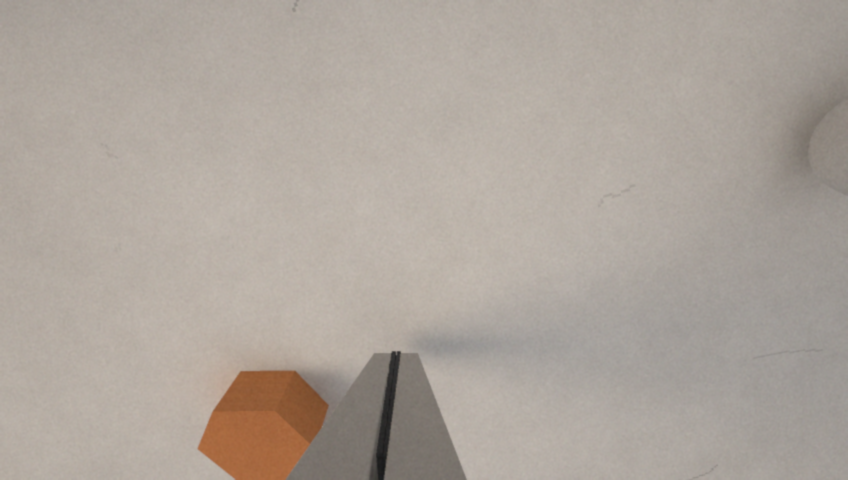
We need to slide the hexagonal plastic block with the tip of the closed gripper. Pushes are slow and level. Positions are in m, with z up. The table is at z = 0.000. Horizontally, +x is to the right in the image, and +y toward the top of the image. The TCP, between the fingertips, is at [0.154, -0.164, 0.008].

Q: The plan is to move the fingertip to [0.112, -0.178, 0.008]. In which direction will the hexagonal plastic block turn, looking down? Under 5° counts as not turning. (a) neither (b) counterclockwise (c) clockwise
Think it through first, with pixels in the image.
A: The push goes from [397, 363] to [267, 395].
In the image, it goes mostly left.
The center of mass is at [267, 425].
The push's line passes above the center of mass.
Pushing left, above the center of mass, turns it counterclockwise.
Answer: b
